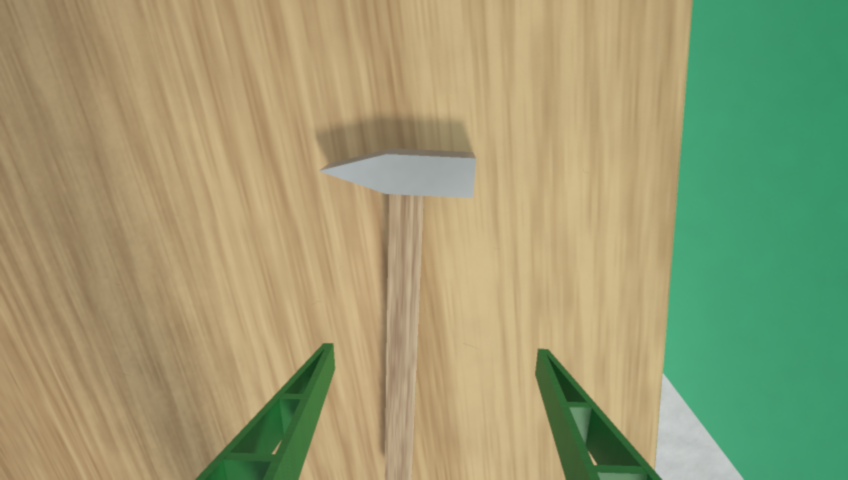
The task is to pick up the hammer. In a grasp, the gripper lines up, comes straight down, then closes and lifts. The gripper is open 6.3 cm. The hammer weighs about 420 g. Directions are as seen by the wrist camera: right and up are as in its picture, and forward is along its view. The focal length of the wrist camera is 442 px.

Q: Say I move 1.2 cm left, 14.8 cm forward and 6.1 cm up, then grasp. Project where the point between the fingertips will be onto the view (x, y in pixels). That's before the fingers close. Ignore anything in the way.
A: (409, 202)

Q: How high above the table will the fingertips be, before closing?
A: 1.6 cm

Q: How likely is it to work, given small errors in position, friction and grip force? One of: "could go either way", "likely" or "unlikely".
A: could go either way
